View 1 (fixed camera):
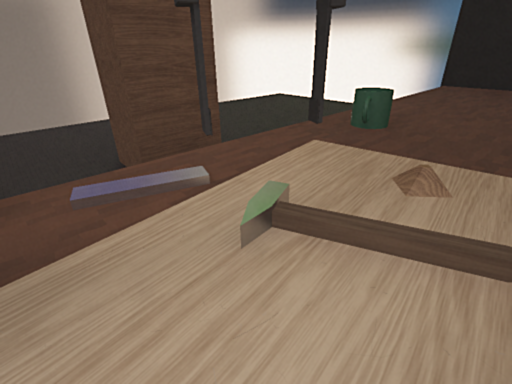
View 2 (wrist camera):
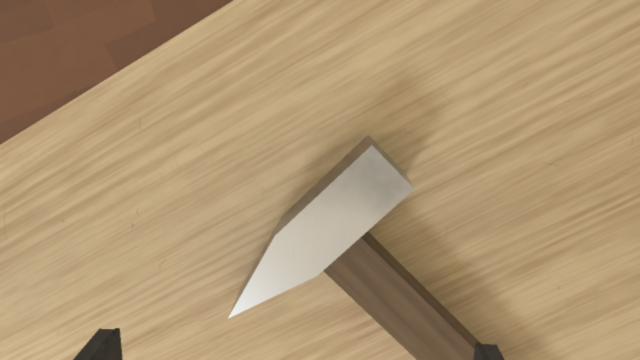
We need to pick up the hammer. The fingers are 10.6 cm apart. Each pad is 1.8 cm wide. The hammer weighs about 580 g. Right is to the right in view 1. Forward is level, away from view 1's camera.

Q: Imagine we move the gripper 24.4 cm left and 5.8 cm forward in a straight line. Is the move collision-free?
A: Yes
